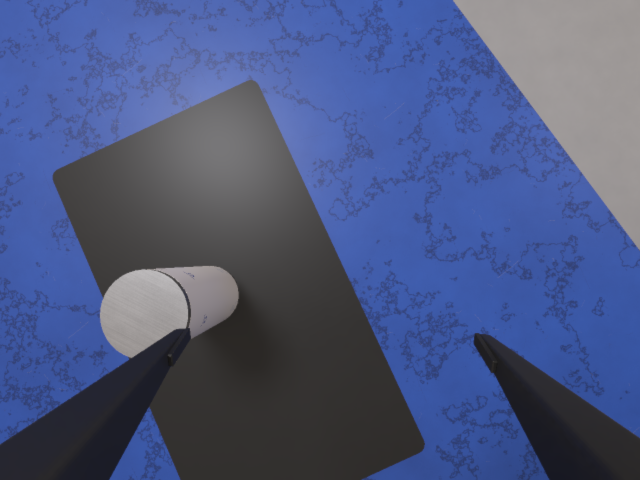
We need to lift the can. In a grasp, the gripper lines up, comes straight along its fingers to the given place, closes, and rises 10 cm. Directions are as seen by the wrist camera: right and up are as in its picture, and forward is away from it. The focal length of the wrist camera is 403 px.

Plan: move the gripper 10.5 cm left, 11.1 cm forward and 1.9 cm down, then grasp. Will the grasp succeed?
Yes

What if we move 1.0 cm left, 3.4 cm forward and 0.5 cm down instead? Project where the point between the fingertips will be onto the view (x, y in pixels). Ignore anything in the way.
(306, 328)

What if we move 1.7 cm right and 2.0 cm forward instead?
(368, 324)

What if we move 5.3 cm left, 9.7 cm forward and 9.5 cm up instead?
(241, 143)

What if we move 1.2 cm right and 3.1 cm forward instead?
(355, 319)
